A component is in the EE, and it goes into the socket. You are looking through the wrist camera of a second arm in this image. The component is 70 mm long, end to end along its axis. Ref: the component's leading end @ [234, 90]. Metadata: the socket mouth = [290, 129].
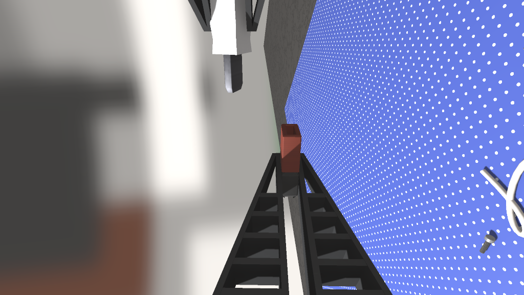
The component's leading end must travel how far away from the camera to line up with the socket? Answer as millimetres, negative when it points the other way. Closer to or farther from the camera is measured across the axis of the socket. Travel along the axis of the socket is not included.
-6.9

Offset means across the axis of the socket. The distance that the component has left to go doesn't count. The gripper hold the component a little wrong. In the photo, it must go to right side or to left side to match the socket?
Right side

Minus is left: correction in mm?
19.0 mm

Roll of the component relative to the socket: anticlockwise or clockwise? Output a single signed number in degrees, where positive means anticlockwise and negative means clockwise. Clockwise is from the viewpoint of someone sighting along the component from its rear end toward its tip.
-20

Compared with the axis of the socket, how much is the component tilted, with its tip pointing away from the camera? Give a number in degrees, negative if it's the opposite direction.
0

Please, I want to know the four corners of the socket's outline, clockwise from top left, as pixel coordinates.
[285, 125], [293, 125], [296, 134], [287, 134]

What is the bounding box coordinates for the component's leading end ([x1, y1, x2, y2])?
[227, 88, 241, 93]

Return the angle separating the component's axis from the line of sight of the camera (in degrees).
77

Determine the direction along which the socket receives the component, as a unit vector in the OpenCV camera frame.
[0.00, 0.91, 0.42]

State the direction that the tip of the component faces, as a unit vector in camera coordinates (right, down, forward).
[0.00, 0.91, 0.42]

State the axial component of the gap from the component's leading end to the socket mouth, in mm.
11.4

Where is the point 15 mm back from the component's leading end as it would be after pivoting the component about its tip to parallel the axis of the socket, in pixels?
[232, 43]

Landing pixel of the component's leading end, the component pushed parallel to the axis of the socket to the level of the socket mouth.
[235, 122]

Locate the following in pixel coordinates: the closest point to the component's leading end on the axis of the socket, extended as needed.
[292, 95]
